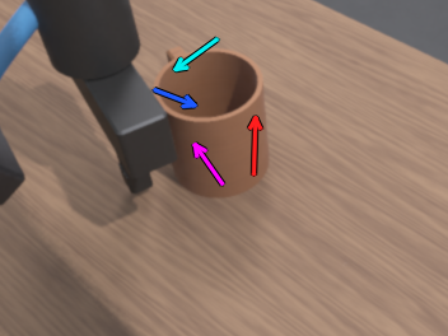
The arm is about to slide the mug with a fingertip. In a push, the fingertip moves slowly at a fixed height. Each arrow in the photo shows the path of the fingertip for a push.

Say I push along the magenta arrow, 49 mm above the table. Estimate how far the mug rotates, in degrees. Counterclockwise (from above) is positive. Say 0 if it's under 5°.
-14
